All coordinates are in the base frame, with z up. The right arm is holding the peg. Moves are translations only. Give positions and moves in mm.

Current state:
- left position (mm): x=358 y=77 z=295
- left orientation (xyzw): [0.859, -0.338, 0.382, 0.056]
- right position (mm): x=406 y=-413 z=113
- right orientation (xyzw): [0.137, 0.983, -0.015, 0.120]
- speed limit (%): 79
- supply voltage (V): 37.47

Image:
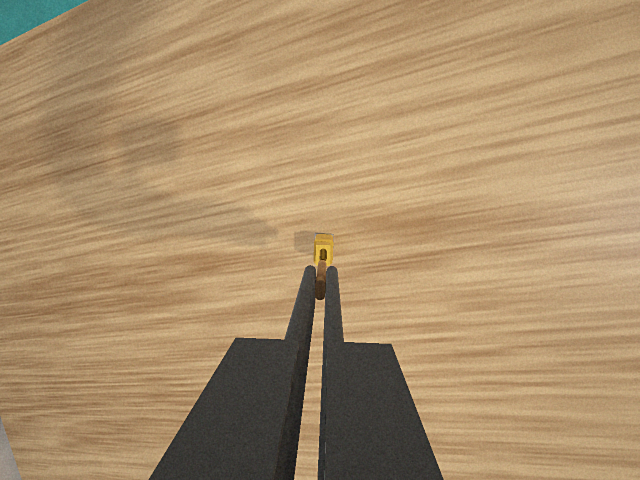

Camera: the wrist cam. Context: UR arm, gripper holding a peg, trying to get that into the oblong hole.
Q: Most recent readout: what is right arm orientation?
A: [0.137, 0.983, -0.015, 0.120]
